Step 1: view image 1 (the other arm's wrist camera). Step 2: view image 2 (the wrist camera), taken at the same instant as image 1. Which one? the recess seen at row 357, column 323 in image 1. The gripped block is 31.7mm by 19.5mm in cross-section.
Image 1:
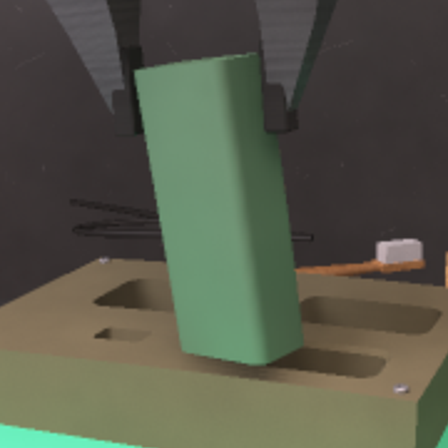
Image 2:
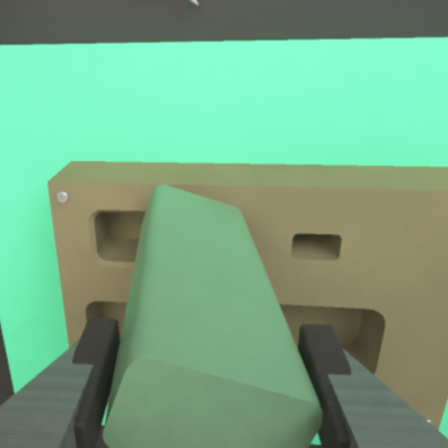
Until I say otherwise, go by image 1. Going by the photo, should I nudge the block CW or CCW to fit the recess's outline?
Nudge it 19° CCW.
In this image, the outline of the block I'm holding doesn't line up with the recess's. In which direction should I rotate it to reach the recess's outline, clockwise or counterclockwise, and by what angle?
Counterclockwise, 19°.
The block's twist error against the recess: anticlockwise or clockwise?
The twist error is clockwise.
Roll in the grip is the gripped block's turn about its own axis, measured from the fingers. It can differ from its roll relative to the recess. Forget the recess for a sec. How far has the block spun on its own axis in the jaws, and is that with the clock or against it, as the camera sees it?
20 degrees with the clock
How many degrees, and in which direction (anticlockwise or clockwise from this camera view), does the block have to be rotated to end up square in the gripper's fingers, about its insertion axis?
20°, anticlockwise
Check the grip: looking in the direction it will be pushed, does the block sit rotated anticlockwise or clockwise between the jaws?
It sits rotated clockwise between the jaws.
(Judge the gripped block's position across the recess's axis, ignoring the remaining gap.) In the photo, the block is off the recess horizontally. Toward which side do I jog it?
The right side
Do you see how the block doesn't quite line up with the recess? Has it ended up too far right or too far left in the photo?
It's ended up too far left.
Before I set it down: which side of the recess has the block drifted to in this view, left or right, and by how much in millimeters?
Left, 22.2 millimeters
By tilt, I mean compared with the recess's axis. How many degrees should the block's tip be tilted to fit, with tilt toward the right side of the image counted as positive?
-6°
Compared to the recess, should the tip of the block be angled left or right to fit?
Left.
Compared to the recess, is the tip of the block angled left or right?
Right.
